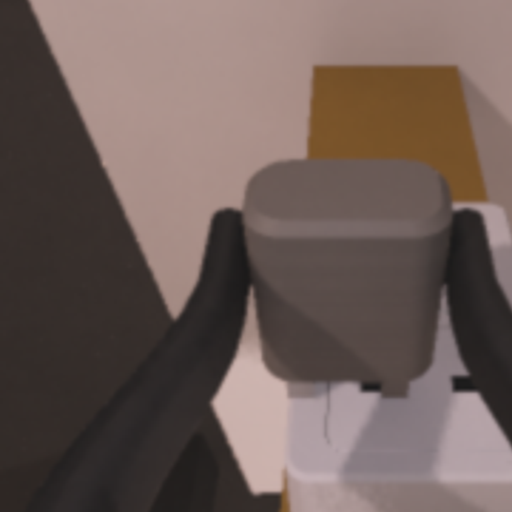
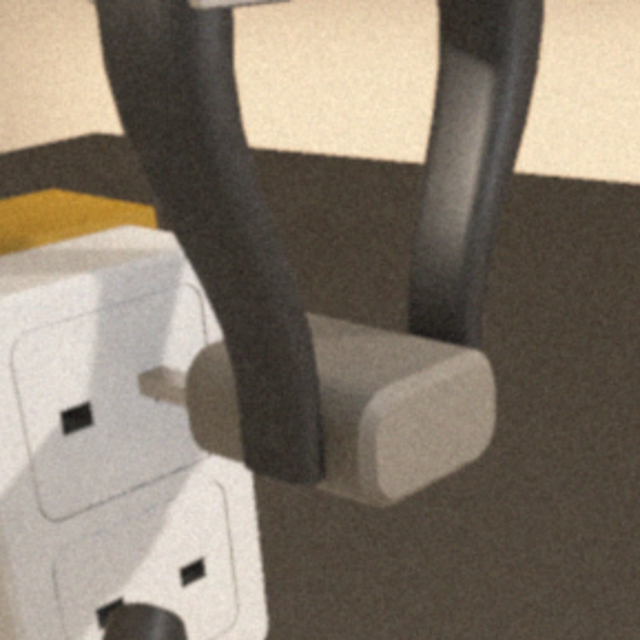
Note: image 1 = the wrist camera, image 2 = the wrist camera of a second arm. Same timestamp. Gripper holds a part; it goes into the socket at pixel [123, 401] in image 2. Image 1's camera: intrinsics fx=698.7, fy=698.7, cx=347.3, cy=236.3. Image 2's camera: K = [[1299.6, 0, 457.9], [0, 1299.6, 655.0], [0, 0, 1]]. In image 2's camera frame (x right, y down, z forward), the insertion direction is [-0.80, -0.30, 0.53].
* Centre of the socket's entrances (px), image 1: [421, 384]
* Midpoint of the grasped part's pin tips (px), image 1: [347, 392]
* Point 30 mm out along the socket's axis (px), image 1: [431, 300]
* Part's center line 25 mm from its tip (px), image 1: [347, 324]
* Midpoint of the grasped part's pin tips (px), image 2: [191, 364]
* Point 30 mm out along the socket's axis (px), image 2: [234, 434]
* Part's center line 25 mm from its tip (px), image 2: [282, 388]
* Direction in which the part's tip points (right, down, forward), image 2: [-0.80, -0.30, 0.53]
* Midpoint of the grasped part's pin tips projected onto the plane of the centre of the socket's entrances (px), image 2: [191, 364]
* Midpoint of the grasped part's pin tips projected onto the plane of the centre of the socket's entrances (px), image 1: [347, 393]

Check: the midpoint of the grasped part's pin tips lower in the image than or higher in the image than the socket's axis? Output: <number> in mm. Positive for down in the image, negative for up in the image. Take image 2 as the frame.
-10.4

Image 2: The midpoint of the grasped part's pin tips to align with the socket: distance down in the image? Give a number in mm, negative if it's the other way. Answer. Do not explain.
10.4

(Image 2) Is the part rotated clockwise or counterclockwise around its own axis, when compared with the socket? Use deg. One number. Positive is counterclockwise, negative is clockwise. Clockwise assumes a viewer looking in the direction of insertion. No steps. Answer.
0.0

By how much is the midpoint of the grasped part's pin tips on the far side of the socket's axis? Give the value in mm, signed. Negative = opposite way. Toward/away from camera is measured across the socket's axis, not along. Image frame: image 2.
14.4

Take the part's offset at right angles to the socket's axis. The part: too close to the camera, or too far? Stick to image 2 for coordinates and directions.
Too far

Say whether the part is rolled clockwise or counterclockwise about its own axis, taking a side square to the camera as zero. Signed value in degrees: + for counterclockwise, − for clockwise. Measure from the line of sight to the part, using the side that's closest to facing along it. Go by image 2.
26.3

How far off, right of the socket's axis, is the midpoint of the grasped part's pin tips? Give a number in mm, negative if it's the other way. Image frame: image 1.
-17.3

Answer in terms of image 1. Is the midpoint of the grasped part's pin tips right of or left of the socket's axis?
Left
